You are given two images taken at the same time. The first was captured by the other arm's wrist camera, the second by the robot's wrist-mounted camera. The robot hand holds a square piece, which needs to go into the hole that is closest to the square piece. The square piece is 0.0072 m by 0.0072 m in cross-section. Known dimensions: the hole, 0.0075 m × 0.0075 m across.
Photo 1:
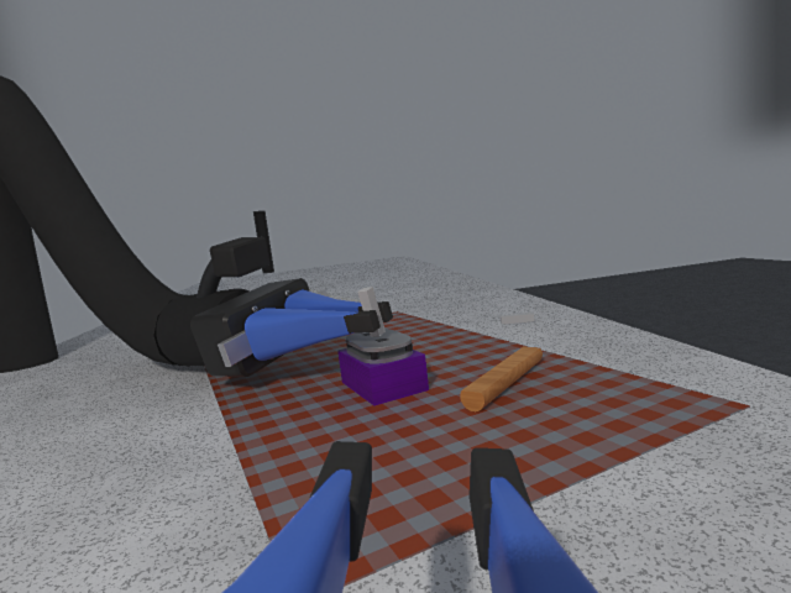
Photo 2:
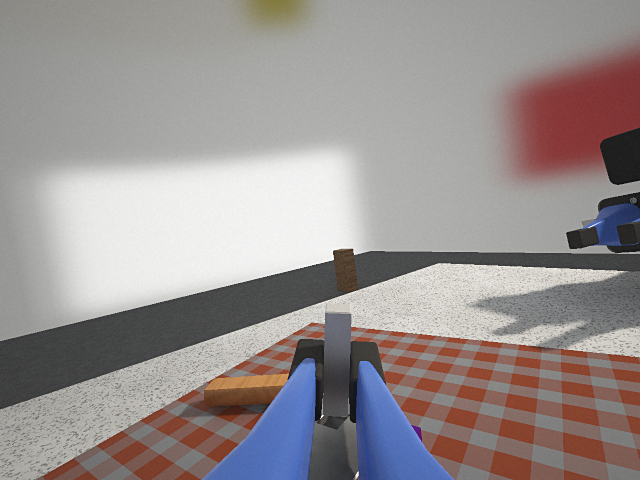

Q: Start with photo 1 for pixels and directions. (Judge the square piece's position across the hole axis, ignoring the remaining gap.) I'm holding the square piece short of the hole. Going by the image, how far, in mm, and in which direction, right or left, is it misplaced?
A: 2.1 mm, left
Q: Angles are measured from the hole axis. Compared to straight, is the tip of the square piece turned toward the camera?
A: No
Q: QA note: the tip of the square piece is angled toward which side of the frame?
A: Right
